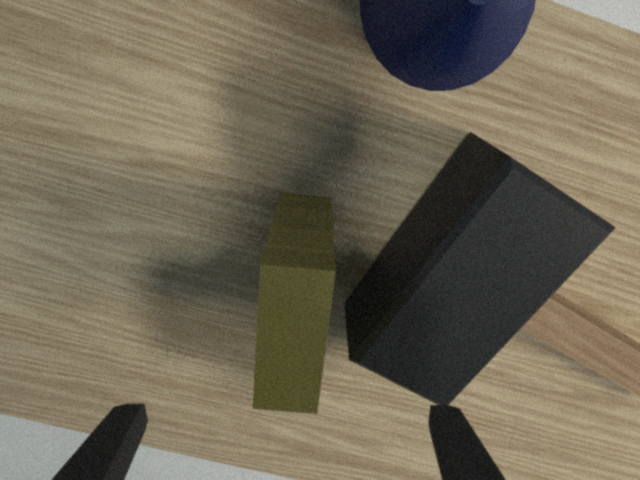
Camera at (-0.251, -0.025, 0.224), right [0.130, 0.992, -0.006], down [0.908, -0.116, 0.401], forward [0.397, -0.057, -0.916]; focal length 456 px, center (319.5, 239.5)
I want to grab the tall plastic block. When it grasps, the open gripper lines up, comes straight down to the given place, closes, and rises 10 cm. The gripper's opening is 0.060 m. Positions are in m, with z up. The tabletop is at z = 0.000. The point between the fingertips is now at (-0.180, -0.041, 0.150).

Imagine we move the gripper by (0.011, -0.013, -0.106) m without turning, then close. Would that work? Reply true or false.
true
